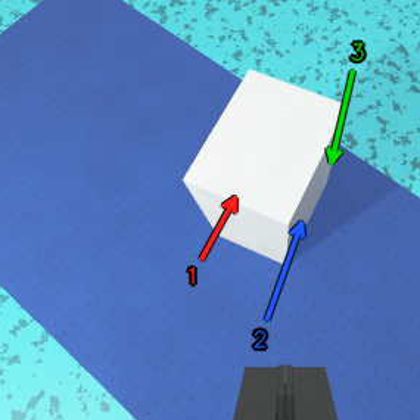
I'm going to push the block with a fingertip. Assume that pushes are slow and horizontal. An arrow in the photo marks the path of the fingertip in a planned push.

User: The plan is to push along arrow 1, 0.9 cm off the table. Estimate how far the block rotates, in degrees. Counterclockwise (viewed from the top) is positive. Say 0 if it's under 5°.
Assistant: -28
